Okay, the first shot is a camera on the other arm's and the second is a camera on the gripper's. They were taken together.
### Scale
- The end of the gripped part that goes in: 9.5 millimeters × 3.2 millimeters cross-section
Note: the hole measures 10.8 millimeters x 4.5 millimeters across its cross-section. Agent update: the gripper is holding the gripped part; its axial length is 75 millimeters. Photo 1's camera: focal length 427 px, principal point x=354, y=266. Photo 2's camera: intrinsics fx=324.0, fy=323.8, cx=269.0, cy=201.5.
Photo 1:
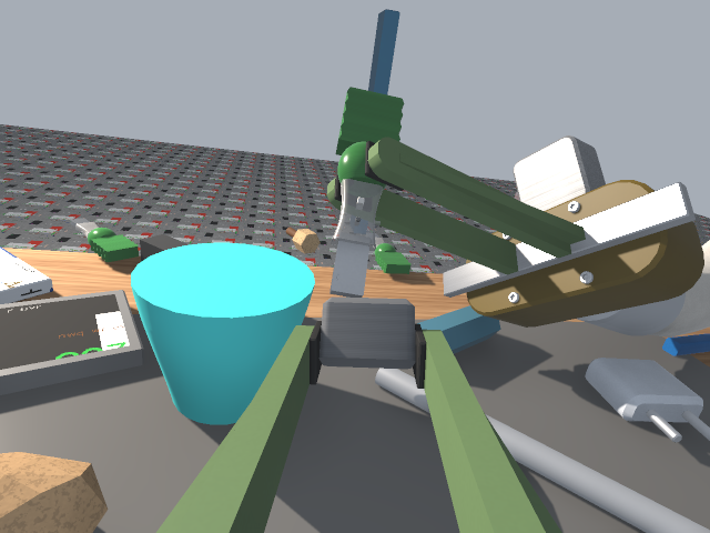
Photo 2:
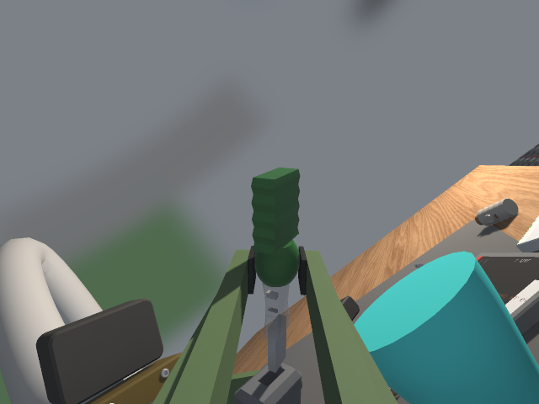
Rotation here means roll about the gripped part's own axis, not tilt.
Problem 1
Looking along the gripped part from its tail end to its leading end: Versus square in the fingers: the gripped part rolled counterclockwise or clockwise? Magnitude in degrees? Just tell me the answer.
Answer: Clockwise, 26 degrees
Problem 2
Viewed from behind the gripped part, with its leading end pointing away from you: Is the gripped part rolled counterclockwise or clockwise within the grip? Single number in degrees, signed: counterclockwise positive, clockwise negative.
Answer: -26
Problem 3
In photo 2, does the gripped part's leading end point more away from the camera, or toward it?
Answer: Away
